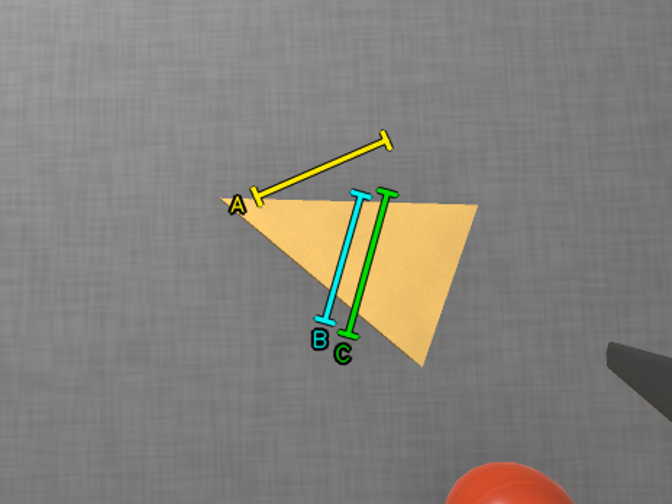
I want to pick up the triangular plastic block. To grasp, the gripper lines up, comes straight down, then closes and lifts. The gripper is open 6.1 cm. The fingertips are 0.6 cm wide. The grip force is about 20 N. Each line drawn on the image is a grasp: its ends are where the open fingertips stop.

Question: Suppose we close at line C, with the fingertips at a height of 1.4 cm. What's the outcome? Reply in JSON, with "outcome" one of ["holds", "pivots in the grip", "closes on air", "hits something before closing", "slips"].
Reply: {"outcome": "holds"}
